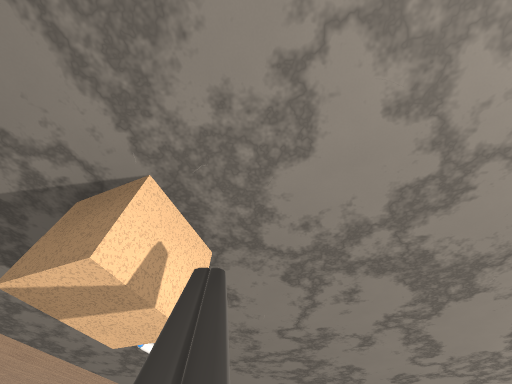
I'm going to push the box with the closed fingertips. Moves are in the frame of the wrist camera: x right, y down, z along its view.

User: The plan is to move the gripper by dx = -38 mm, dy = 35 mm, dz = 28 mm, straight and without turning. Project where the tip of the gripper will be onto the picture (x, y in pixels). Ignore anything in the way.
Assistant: [153, 317]

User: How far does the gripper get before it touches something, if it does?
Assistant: About 24 mm
